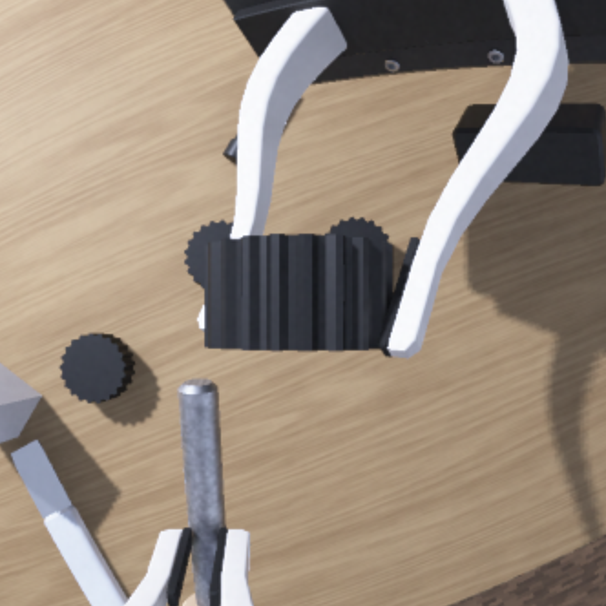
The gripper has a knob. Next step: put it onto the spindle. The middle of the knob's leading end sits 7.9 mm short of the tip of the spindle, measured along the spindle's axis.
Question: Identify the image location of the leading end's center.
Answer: (299, 347)
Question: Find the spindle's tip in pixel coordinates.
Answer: (197, 382)
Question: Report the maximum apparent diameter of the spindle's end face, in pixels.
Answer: 28 px
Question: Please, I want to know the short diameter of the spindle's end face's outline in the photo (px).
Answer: 8 px
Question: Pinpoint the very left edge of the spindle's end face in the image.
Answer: (183, 382)
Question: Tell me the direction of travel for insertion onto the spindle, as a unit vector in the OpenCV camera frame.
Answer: [0.02, 0.96, 0.27]
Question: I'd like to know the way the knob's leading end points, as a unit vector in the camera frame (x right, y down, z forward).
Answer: [0.00, 1.00, 0.08]
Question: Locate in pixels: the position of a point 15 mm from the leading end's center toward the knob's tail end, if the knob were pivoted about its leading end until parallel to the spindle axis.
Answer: (298, 267)
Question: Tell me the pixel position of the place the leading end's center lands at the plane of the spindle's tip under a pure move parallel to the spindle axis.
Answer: (299, 387)
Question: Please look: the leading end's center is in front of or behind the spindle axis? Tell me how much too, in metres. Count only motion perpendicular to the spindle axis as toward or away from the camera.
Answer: In front, 0.006 m
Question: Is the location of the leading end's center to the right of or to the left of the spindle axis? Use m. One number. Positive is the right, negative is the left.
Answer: 0.020
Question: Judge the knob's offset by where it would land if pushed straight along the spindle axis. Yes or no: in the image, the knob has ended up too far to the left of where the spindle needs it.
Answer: No
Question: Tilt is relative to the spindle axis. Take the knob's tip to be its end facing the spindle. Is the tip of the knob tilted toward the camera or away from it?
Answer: toward
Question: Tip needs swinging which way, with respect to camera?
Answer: Away from the camera.
